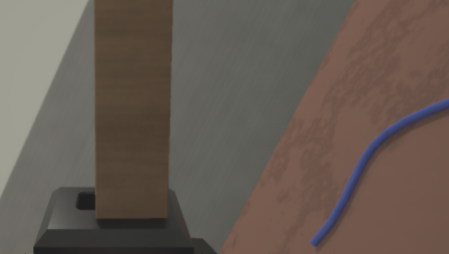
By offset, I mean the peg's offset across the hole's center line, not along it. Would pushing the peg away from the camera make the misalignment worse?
No
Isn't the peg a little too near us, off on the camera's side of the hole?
Yes
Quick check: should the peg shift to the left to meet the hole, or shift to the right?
It should shift to the left.
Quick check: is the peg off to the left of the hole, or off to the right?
It's off to the right.
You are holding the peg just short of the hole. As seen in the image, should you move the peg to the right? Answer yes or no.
No
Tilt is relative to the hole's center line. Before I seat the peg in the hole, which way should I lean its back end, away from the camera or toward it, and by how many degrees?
Toward the camera, by 3 degrees.
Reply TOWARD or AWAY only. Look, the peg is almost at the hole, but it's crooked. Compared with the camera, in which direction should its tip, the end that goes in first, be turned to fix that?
AWAY
